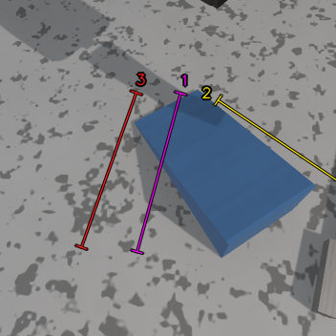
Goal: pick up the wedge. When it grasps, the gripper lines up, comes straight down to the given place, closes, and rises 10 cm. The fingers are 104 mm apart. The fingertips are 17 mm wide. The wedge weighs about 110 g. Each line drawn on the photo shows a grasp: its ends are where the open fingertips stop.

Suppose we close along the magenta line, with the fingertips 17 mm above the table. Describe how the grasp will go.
It slips out of the fingers as they lift.
